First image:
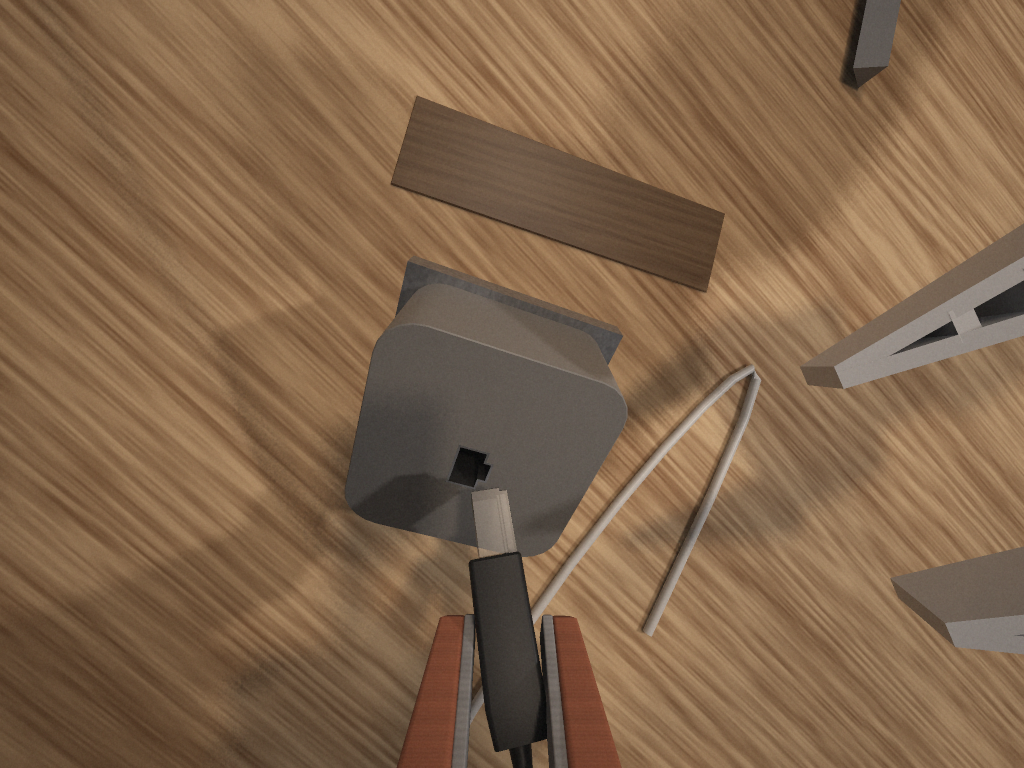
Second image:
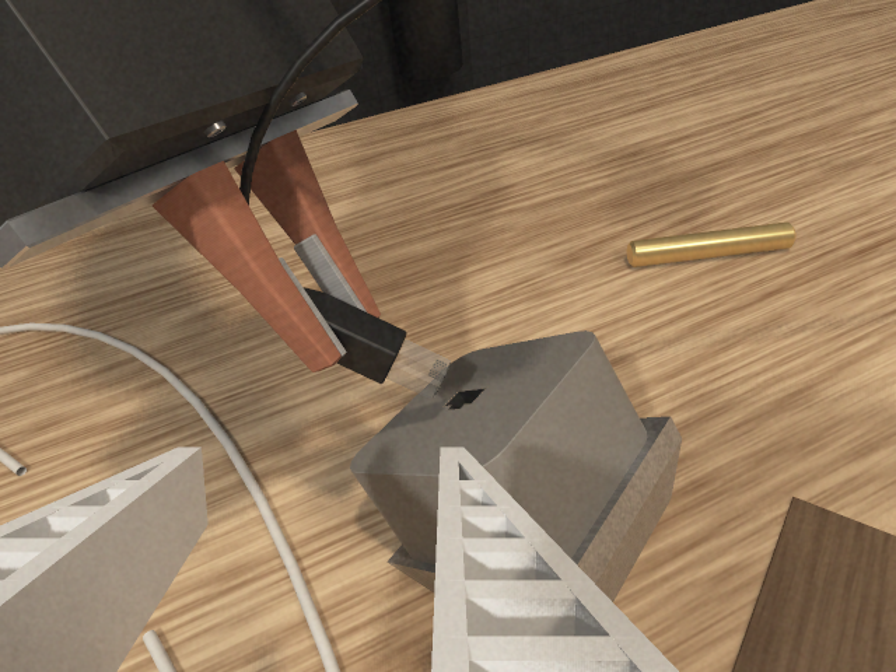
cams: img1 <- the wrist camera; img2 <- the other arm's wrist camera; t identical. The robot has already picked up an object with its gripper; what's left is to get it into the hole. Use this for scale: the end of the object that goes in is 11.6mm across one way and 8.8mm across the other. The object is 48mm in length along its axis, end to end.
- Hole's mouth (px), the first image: (467, 467)
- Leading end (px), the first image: (484, 494)
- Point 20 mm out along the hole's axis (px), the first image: (458, 525)
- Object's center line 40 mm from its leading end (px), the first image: (512, 689)
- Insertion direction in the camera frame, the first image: [0.00, -0.47, 0.88]
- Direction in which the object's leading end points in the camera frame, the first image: [-0.17, -0.87, 0.47]
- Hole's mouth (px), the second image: (464, 397)
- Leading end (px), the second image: (441, 380)
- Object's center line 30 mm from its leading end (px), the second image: (348, 336)
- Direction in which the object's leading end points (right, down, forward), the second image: [0.90, 0.43, 0.07]
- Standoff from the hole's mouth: 10 mm
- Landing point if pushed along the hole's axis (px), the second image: (458, 407)
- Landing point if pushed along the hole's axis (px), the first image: (486, 468)

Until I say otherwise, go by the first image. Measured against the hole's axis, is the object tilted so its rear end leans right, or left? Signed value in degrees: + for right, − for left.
14

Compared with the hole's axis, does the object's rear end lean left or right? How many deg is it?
Right, 14 degrees

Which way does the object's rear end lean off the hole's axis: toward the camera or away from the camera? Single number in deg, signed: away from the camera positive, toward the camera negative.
32

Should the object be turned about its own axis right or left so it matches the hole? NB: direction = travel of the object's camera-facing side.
Right

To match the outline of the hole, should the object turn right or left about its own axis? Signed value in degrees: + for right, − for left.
17

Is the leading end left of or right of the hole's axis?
Right
